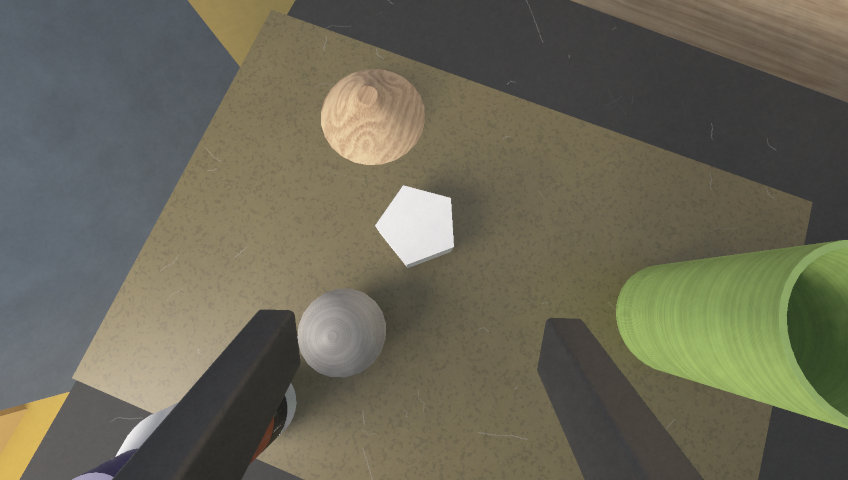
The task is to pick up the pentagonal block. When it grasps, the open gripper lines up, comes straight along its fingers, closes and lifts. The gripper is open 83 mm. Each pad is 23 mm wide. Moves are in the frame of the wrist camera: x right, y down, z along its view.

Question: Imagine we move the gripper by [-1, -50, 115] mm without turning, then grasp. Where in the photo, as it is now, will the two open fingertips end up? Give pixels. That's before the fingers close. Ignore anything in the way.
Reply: [360, 216] and [480, 219]

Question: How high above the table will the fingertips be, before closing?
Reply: 13 mm

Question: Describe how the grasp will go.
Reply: It's held firmly, and lifts cleanly.
